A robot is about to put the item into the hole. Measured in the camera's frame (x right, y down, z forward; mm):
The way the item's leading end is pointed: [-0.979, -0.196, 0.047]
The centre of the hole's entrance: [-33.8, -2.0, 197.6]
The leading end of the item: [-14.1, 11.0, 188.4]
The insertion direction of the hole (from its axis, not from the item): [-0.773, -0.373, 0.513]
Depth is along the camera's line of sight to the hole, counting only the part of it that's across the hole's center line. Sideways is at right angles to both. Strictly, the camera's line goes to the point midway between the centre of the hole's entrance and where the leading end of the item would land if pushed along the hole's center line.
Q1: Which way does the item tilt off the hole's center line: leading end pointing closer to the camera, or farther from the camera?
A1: closer
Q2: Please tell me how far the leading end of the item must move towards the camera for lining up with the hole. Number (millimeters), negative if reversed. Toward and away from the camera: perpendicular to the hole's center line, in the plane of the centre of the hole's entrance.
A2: 4.3
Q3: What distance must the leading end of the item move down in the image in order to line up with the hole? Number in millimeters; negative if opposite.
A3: -2.8
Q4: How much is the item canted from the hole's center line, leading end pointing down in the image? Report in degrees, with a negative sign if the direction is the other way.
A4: 17
